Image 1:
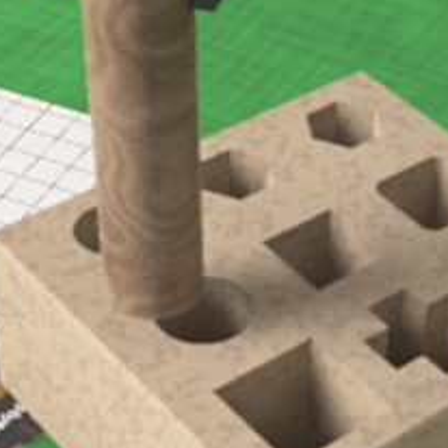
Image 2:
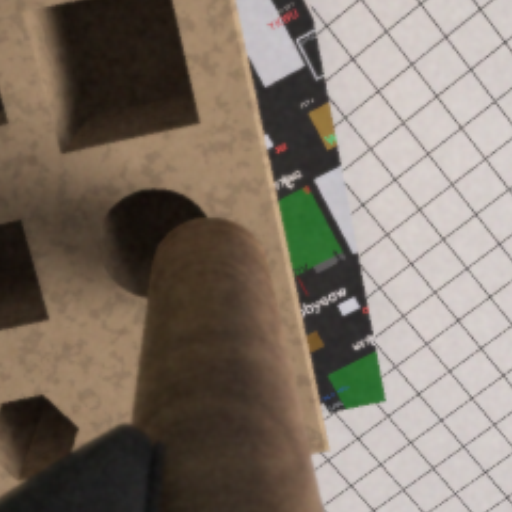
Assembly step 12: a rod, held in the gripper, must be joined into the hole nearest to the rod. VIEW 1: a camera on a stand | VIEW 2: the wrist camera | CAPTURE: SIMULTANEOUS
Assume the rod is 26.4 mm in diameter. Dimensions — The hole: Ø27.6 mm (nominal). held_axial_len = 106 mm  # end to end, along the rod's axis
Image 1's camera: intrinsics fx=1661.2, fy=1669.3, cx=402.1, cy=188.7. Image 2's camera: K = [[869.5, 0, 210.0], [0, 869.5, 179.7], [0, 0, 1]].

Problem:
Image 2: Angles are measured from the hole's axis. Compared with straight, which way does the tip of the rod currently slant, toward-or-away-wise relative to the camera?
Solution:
Toward the camera
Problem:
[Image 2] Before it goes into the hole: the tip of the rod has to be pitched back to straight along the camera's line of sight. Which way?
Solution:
Away from the lens
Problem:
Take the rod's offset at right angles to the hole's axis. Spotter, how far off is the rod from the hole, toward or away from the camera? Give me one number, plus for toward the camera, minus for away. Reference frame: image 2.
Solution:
-2 mm
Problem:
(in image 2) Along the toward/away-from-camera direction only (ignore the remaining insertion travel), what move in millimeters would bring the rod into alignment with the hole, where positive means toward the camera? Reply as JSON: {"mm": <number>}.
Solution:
{"mm": 2}
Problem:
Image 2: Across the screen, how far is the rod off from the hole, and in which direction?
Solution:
13 mm to the right
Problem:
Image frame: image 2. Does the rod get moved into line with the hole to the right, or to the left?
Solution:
left
